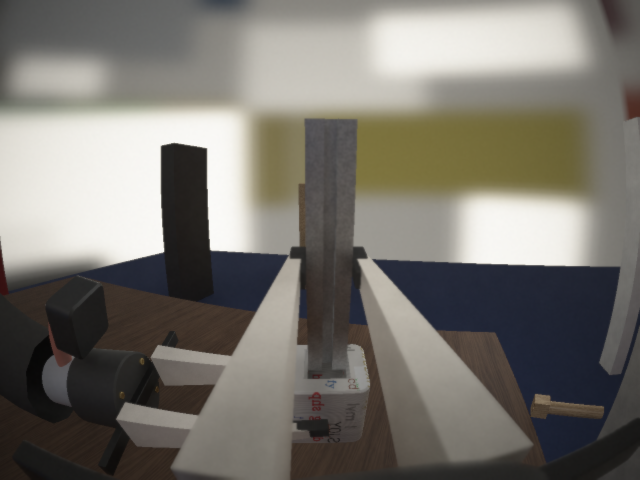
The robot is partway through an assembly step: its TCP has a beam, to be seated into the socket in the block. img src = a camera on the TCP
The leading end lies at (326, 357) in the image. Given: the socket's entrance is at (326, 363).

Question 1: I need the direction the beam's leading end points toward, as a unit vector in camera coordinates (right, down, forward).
[0.00, 0.93, 0.36]
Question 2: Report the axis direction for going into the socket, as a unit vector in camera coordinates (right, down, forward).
[0.00, 0.93, 0.36]
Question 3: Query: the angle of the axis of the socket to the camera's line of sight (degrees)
46
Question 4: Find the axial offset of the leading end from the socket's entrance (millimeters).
2.1
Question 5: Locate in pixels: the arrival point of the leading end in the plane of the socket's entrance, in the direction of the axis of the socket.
(326, 360)
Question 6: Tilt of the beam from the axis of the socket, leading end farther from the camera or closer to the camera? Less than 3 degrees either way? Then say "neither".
neither
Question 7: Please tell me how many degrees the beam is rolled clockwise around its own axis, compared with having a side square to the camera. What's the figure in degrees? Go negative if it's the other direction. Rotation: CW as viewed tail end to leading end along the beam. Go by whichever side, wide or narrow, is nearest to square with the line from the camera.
-3
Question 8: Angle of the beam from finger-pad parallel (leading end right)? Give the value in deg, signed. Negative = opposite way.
0
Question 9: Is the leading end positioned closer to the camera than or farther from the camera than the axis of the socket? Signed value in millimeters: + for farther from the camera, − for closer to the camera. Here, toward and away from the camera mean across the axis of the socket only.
+2.4
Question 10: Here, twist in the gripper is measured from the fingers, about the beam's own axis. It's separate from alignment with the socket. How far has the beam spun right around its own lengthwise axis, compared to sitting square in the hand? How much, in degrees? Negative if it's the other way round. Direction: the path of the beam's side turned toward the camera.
0
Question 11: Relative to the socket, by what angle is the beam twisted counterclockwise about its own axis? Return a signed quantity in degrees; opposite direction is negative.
0
